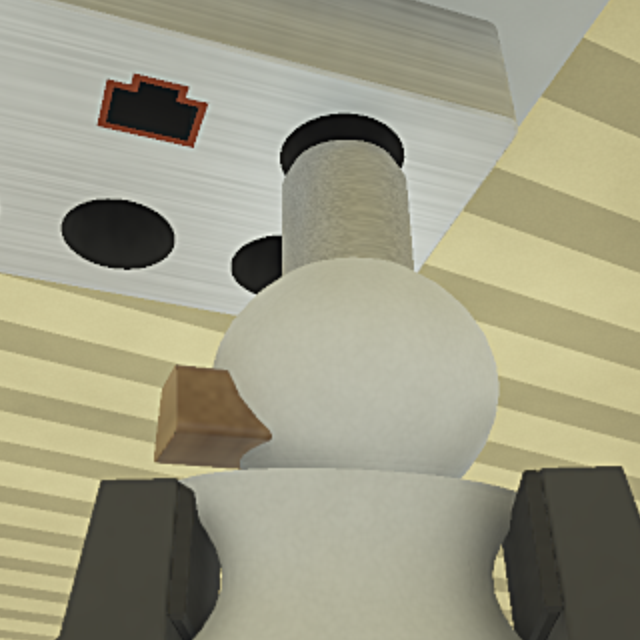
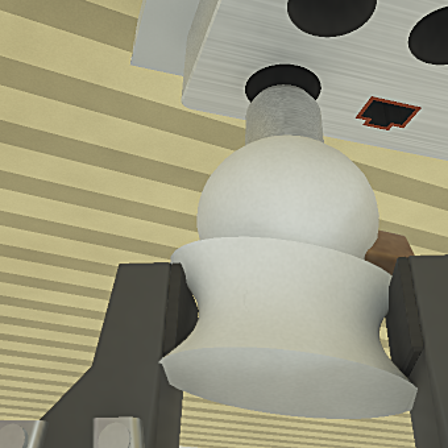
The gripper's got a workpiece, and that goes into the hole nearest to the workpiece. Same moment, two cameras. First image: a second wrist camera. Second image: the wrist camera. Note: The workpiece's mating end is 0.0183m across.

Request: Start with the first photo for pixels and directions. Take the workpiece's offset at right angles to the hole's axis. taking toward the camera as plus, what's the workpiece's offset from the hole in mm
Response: +2 mm

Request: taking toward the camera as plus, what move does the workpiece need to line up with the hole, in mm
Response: -2 mm

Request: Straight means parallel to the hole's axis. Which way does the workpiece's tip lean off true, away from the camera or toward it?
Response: Toward

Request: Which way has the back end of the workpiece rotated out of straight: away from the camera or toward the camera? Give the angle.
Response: Away from the camera, 9°
